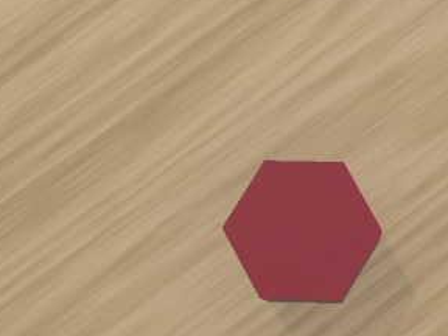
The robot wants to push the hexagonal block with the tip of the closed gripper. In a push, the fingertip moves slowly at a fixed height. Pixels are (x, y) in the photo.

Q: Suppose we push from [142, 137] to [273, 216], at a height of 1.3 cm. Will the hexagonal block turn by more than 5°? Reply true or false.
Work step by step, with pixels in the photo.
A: In the photo, it goes mostly right.
The center of mass is at [304, 235].
The push's line passes through the center of mass.
Pushing right, through the center of mass, slides it with almost no turn.
Answer: false
